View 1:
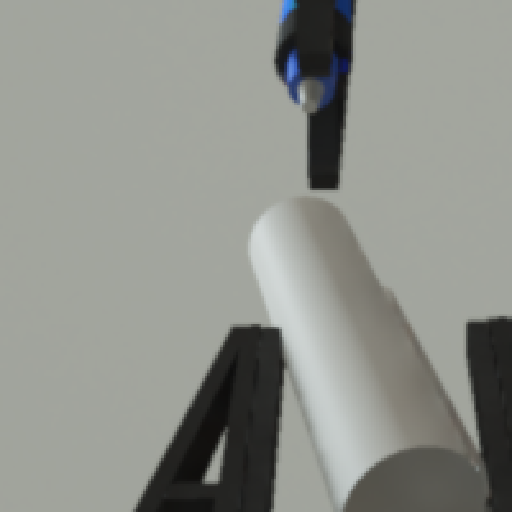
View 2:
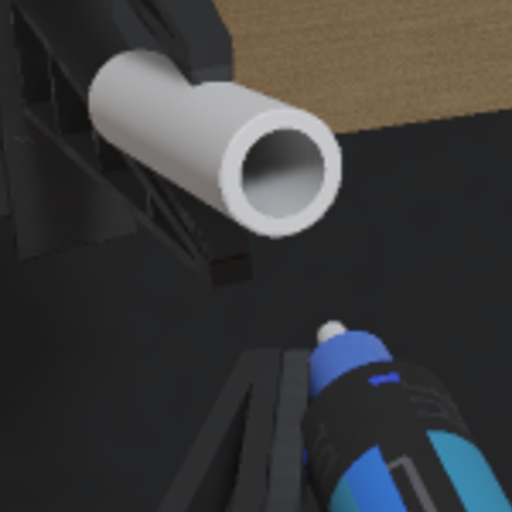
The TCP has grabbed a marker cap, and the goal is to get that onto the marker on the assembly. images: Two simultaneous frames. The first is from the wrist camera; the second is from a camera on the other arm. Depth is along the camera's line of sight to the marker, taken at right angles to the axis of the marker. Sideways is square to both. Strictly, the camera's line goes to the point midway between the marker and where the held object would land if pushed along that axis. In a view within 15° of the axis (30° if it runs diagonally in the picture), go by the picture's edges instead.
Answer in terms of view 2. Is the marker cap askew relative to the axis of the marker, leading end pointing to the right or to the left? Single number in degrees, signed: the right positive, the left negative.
13.5
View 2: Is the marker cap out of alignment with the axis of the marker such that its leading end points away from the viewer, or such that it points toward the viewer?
toward
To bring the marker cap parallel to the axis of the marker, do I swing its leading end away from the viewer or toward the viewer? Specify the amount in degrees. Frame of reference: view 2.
10.7 deg away
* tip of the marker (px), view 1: (309, 106)
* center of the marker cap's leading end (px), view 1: (300, 242)
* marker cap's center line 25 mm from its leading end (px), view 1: (345, 350)
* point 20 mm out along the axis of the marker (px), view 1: (302, 186)
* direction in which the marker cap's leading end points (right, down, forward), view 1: [-0.24, -0.29, 0.93]
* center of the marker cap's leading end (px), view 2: (283, 173)
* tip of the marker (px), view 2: (331, 334)
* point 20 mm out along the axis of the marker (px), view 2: (277, 218)
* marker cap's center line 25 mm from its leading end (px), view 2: (202, 132)
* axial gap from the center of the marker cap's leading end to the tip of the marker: 28 mm
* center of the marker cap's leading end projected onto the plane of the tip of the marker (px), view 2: (361, 328)
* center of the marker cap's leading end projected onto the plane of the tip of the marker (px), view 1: (310, 122)
